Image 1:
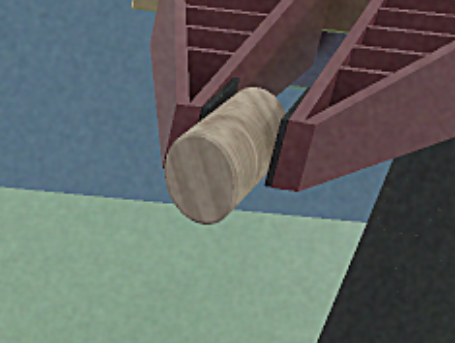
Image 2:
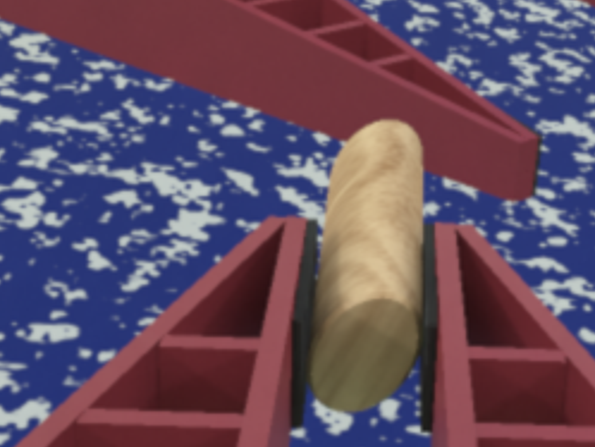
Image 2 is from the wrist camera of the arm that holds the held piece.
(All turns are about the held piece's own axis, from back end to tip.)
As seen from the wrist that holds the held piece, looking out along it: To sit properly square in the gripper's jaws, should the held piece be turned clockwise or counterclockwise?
counterclockwise

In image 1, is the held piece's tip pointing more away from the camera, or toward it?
toward
